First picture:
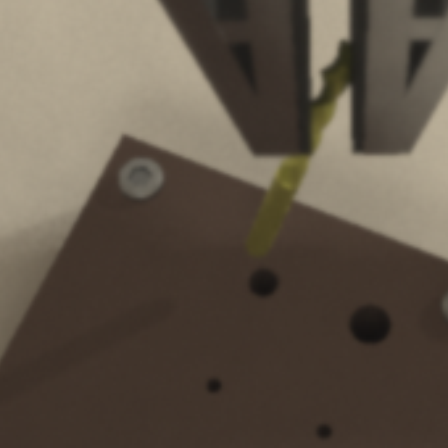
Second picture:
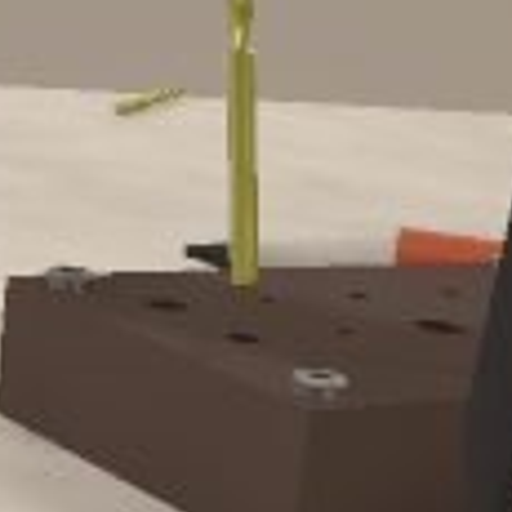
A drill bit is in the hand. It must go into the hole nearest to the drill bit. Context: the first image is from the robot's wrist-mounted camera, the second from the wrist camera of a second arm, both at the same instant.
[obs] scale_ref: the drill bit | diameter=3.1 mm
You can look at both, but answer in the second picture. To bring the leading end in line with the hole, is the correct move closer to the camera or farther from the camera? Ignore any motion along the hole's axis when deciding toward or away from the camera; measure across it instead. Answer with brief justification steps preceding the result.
The second picture: leading end at (245, 285), hole at (244, 337)
The first picture: leading end at (257, 246), hole at (262, 281)
Let g be the gap along the axis, d the offset away from the second picture's camera, and s the offset to the right in the second picture
s ≈ -0.7 mm
In the second picture it looks 5.6 mm out along the axis: 0.97 g + 0.22 d = 5.6
In the first picture it looks 4.5 mm out along the axis: 0.35 g - 0.88 d - 0.31 s = 4.5
Solving: g = 6.3 mm, d = -2.4 mm
Answer: Farther

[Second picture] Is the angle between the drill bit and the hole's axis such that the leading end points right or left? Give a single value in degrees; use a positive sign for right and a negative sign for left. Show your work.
Leading end at (245, 285)
30 mm back along its center line: (239, 2)
If it were straight, that would be at (281, 4)
The difference has a component of 43.1 px left
At about 9.49 px/mm, that's 43.1 / 9.49 = 4.5 mm
Its top leans asin(4.5 / 30) = 9° that way, so its leading end points right
Answer: 9

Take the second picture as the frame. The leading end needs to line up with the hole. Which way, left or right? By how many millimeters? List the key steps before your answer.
Leading end at (245, 285), hole at (244, 337)
Gap along the axis ≈ 6.3 mm
Pushed straight in, it lands at (237, 341)
Its miss has a component of 6.4 px left
Scale that way ≈ 9.06 px/mm
Offset = 6.4 / 9.06 = 0.7 mm
Answer: Right, 0.7 mm

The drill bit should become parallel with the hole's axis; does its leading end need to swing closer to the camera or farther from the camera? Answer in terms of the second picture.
Farther
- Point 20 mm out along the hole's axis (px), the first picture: (254, 221)
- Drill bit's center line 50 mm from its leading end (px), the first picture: (334, 78)
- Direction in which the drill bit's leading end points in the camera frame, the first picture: [-0.20, 0.40, 0.90]
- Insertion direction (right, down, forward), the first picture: [0.00, 0.45, 0.89]
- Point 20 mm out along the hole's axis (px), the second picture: (268, 157)
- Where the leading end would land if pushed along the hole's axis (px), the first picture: (259, 264)

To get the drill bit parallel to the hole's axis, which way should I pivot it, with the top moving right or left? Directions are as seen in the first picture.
Left

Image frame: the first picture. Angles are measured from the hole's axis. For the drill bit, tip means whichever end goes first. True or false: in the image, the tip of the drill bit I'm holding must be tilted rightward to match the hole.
True
